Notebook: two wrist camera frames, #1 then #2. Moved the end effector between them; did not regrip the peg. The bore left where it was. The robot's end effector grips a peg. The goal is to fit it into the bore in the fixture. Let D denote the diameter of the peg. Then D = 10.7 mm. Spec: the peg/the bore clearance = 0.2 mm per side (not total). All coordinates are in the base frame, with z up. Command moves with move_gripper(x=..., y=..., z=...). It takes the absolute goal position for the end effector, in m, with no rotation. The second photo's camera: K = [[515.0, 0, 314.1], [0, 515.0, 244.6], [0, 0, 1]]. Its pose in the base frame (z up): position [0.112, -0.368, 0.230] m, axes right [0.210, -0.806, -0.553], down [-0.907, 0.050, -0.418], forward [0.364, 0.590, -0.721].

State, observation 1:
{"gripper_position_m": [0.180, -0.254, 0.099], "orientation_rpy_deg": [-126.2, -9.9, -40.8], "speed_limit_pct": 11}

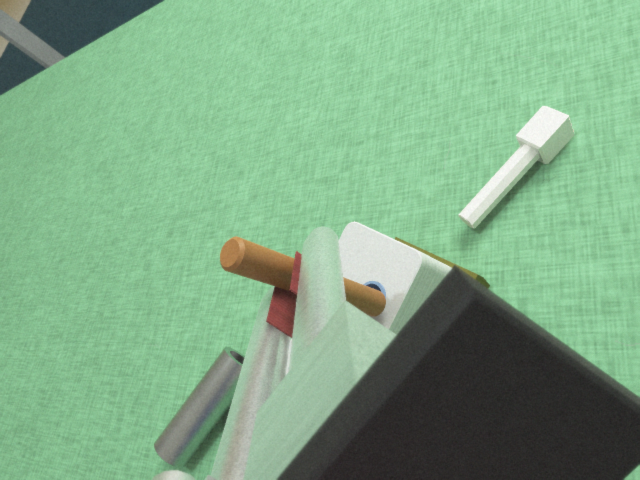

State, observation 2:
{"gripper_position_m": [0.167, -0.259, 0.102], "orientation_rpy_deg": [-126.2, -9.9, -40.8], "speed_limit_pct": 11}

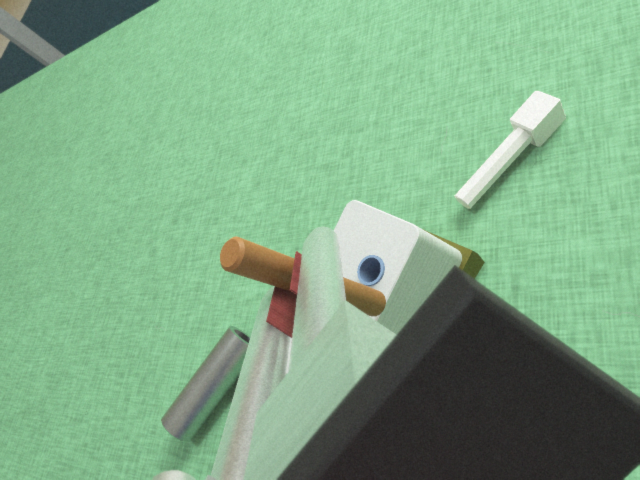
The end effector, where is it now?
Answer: [0.167, -0.259, 0.102]
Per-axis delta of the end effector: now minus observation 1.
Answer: [-0.013, -0.005, 0.003]
